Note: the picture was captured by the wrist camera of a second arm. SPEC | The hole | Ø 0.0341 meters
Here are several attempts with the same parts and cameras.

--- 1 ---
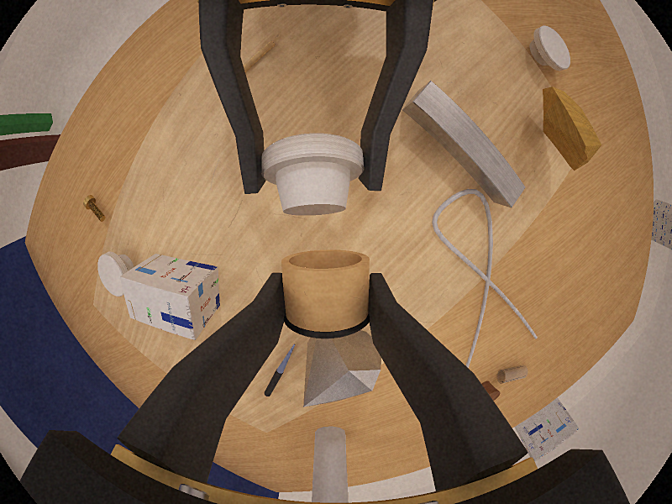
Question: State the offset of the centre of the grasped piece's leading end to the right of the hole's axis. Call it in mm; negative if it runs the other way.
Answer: -4.3

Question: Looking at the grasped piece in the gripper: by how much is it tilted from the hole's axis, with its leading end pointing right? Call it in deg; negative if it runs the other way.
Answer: 1

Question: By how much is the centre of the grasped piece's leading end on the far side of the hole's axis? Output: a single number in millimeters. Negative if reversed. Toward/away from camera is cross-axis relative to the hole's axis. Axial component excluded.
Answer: -0.4
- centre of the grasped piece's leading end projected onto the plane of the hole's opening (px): (316,259)

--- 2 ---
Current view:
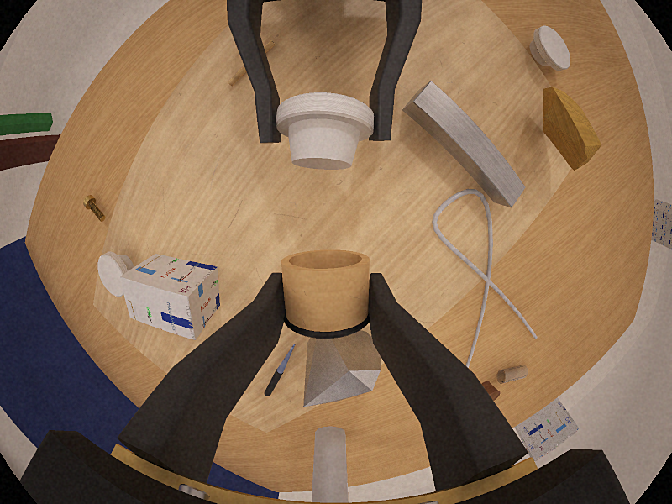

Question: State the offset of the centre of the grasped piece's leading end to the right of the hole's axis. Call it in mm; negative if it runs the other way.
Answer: -0.7

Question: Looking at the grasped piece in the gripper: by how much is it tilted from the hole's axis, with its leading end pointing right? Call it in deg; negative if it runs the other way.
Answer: -5

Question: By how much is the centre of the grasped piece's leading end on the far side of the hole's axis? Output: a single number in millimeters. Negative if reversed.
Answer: 6.3
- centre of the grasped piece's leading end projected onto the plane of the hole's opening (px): (323,255)

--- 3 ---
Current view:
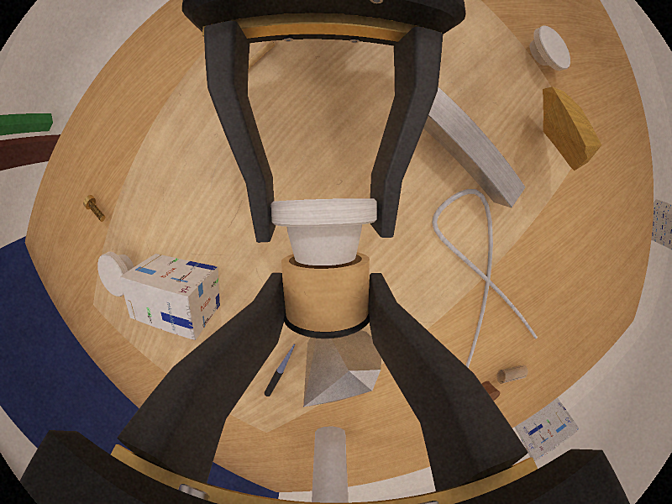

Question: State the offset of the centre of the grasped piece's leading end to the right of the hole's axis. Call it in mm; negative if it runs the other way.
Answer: 0.0

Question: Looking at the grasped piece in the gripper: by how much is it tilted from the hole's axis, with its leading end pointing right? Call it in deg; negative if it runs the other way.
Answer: 0

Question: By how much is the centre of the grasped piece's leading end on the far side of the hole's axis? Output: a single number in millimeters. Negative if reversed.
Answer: 0.0
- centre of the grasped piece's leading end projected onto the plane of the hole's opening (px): (325,258)

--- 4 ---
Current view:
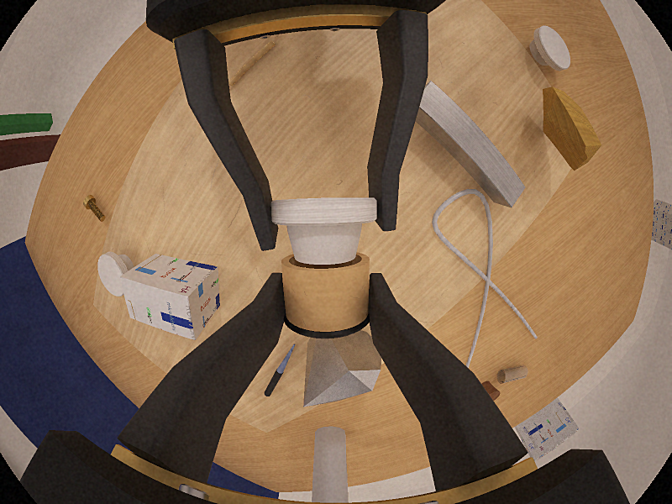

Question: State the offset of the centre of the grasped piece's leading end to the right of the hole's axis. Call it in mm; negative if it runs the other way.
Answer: -0.1

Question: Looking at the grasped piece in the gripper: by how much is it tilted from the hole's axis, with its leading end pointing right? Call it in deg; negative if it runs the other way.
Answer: 0

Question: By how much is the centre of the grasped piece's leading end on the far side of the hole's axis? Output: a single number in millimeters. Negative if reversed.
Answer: 0.0
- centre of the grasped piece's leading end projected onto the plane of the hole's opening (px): (325,258)

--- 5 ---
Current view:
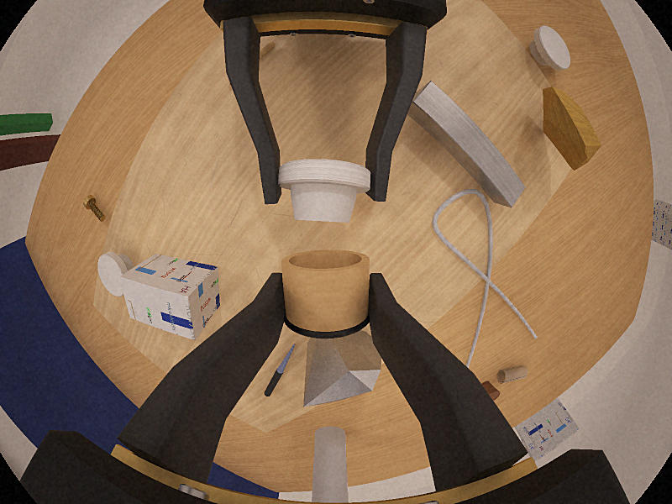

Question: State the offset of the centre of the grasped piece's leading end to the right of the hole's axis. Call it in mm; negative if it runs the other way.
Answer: -1.1

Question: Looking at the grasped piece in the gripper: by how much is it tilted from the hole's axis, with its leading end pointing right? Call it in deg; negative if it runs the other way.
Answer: -5

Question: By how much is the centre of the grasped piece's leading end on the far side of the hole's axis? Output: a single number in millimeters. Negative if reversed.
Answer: 15.0
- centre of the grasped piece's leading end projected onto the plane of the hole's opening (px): (322,252)
